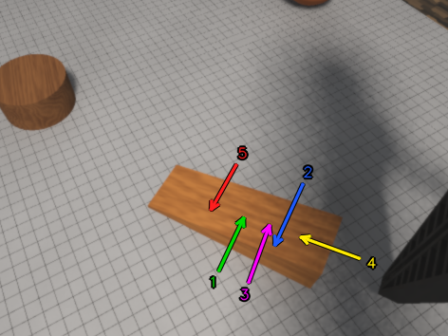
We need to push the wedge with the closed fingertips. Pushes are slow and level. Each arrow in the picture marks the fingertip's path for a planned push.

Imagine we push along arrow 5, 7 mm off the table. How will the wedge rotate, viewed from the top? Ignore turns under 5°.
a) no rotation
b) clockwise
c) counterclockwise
c
